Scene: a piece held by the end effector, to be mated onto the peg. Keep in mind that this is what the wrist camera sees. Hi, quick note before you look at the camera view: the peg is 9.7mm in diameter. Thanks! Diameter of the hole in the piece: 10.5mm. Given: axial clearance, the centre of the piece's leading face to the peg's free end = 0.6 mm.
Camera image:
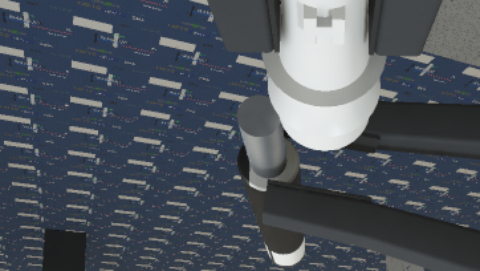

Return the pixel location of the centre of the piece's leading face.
(324, 107)
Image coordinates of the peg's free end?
(259, 115)
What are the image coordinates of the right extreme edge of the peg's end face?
(281, 114)
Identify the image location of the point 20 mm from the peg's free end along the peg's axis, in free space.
(249, 69)
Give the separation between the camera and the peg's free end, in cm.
14.0 cm
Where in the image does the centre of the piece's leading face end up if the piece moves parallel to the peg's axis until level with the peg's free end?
(324, 109)
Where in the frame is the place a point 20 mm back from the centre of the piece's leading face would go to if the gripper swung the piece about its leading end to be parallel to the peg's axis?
(326, 60)
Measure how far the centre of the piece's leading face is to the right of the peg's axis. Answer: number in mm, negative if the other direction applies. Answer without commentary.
14.4
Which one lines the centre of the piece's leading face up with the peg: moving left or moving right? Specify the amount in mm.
14.4 mm left
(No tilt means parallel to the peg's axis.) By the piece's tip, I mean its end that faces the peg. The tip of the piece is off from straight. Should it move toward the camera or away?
away
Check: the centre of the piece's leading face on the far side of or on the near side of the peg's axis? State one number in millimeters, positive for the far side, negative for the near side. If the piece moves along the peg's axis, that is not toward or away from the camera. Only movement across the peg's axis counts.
0.7
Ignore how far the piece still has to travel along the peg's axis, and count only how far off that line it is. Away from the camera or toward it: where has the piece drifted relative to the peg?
Away from it
